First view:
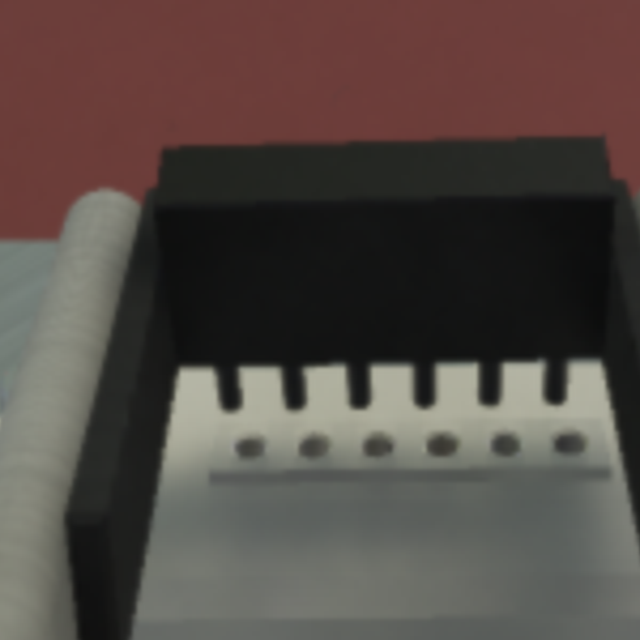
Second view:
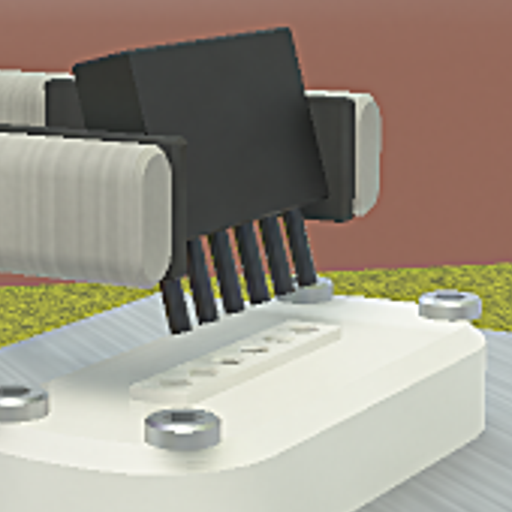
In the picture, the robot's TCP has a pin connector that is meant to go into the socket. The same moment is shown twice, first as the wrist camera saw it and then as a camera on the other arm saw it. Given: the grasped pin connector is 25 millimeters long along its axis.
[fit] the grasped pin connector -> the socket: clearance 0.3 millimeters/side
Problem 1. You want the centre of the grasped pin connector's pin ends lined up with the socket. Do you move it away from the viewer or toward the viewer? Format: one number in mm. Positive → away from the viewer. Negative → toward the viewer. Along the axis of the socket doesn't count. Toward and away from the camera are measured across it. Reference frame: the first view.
0.0
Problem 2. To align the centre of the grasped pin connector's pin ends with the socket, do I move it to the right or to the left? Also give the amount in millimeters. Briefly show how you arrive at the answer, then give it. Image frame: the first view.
Leading end at [392, 399], socket at [408, 443]
Gap along the axis ≈ 4.3 mm
Pushed straight in, it lands at [393, 443]
Its miss has a component of 15.4 px to the left
Scale that way ≈ 12.61 px/mm
Offset = 15.4 / 12.61 = 1.2 mm
Final answer: right, 1.2 mm
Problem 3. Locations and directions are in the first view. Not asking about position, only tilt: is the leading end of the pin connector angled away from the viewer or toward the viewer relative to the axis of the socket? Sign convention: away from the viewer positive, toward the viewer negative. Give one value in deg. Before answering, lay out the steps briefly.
Leading end at [392, 399]
20 mm back along its center line: [384, 223]
If it were straight, that would be at [386, 175]
The difference has a component of 38.9 px toward the viewer
At about 7.28 px/mm, that's 38.9 / 7.28 = 5.3 mm
Its top leans asin(5.3 / 20) = 15° that way, so its leading end points away from the viewer
Final answer: 15
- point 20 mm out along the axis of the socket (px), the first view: [404, 225]
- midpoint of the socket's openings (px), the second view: [241, 354]
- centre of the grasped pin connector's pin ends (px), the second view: [248, 307]
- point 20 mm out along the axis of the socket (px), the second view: [242, 143]
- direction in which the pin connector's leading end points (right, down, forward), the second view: [0.23, 0.97, -0.02]
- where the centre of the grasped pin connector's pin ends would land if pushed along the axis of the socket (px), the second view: [248, 352]
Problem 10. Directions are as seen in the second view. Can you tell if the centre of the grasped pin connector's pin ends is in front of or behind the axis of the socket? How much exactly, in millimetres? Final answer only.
behind, 1.1 mm
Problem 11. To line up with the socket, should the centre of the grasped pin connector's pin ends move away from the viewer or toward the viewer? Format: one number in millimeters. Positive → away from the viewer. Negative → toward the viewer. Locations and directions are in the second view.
-1.1
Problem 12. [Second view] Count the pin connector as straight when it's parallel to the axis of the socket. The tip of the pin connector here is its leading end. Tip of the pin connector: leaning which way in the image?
Right
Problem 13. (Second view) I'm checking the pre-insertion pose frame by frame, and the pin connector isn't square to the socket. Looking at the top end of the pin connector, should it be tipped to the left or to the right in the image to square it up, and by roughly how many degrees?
To the right, about 13°
